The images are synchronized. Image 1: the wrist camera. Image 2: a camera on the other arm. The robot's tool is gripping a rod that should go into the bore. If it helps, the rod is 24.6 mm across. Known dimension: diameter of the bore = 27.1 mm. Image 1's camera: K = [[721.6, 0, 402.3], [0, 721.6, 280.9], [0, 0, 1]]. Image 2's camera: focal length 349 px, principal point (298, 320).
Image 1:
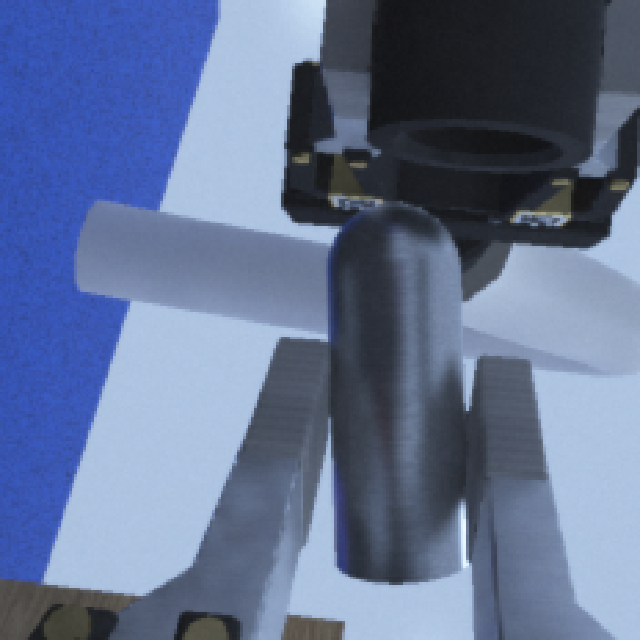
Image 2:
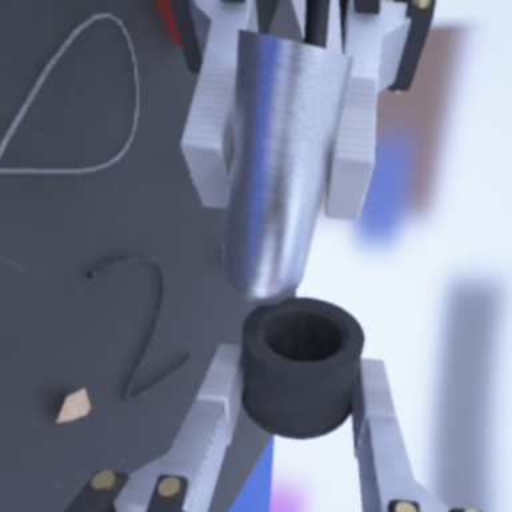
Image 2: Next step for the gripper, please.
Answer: Tilt the rod's rear end 7.0° left, pivoting on its tip. Shift the rod 14.8 mm right and 1.1 mm toward the camera. Then guide it straight in.
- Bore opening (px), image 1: (477, 149)
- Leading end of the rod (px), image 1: (391, 204)
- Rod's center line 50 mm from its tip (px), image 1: (400, 478)
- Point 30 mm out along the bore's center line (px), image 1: (463, 312)
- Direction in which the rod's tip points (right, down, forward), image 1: [-0.03, -1.00, 0.03]
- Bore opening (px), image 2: (303, 329)
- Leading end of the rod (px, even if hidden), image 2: (259, 297)
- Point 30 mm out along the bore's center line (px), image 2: (311, 247)
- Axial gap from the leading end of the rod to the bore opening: 11.6 mm
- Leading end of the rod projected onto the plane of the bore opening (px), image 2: (259, 325)
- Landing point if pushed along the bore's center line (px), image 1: (396, 142)
